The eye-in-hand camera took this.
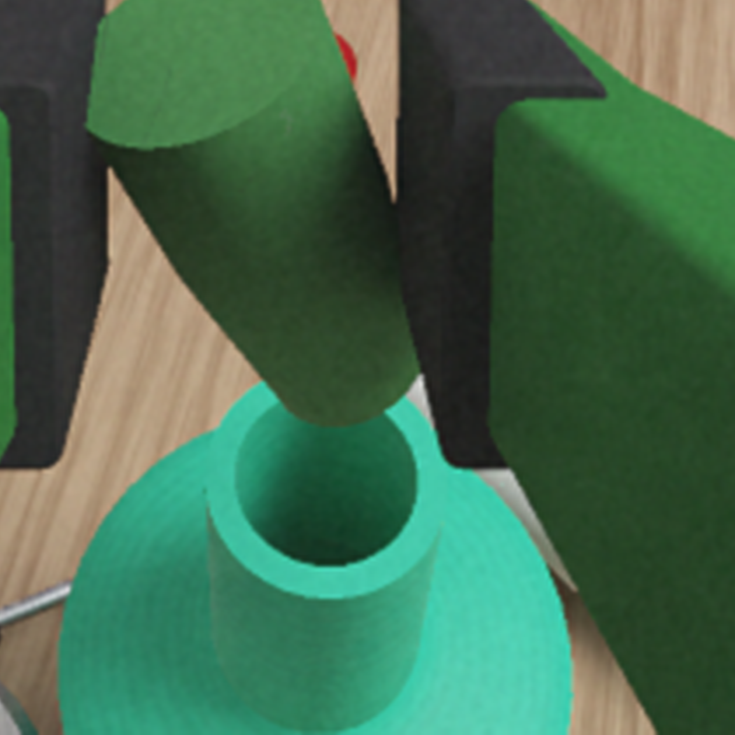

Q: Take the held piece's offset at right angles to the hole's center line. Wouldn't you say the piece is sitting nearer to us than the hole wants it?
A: Yes

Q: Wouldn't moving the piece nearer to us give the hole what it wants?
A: No

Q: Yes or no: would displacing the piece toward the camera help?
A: No

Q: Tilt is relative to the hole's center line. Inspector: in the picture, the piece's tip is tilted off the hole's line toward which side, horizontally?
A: Right

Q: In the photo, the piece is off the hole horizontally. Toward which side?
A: The right side

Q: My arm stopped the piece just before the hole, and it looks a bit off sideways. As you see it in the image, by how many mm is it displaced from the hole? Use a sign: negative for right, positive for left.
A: -1.2 mm

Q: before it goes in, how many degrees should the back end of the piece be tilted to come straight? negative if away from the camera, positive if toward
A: +6°

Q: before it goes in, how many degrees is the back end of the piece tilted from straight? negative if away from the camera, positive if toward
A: -6°
